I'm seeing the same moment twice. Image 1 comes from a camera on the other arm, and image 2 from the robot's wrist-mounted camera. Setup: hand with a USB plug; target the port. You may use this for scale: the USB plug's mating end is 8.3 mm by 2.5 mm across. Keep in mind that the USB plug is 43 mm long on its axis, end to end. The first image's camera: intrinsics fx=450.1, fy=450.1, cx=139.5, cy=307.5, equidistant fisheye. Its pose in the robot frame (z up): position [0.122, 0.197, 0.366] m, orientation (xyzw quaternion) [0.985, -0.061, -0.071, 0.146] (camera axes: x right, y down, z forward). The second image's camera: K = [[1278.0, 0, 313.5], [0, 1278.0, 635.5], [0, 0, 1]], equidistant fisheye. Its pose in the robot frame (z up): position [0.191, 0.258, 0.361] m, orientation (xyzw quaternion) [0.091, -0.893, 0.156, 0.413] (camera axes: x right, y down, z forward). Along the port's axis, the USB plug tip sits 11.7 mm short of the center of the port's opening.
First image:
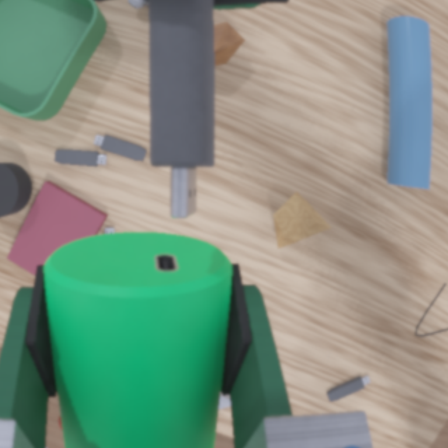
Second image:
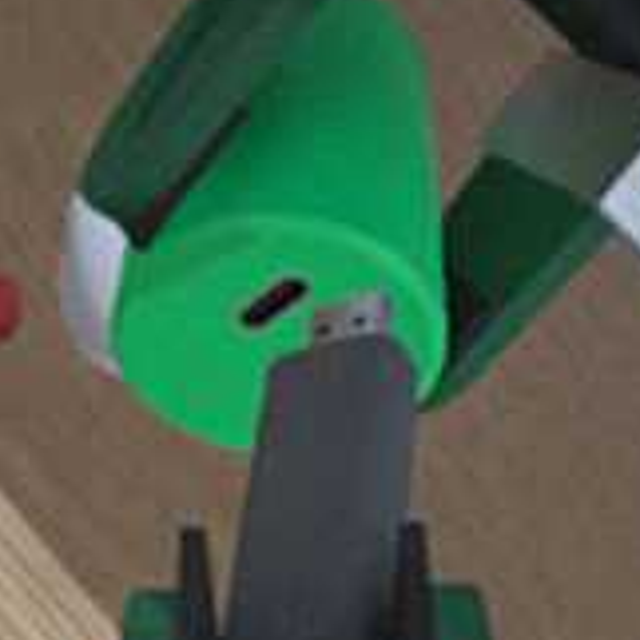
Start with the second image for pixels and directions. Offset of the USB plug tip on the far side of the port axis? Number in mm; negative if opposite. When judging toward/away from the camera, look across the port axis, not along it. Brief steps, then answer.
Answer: The second image: leading end at (351, 307), port at (273, 303)
The first image: leading end at (183, 215), port at (166, 262)
Let g be the gap along the axis, d the offset away from the second image's camera, and s the offset to the right in the second image
s ≈ 7.4 mm
In the second image it looks -0.2 mm out along the axis: 0.68 g + 0.73 d - 0.03 s = -0.2
In the first image it looks 6.8 mm out along the axis: 0.95 g + 0.23 d - 0.23 s = 6.8
Solving: g = 11.5 mm, d = -10.7 mm
Answer: -10.7
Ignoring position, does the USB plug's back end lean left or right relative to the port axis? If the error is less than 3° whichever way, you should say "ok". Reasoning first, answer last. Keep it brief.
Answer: Leading end at (351, 307)
30 mm back along its center line: (313, 601)
If it were straight, that would be at (346, 585)
The difference has a component of 31.3 px left
At about 13.32 px/mm, that's 31.3 / 13.32 = 2.3 mm
Its back end leans asin(2.3 / 30) = 4° that way, so its leading end points right
Answer: Left
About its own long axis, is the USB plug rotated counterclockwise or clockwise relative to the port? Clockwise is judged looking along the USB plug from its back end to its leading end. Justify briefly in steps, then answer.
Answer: Across its leading end, its midline runs from (311, 318) to (393, 296)
Matched to the port, that would run from (319, 326) to (384, 287)
So it's rolled about 19° clockwise
Answer: Clockwise
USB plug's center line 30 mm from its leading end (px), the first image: (183, 13)
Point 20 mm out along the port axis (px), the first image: (167, 150)
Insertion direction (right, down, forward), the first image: [0.01, 0.91, 0.42]
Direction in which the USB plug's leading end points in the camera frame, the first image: [0.01, 0.95, 0.31]
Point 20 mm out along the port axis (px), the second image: (261, 452)
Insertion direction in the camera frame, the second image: [0.03, -0.85, 0.53]
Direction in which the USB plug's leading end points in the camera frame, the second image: [0.11, -0.88, 0.46]
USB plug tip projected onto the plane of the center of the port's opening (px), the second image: (352, 224)
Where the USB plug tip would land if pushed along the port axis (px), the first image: (181, 290)
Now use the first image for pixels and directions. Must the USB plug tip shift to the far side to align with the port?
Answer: Yes
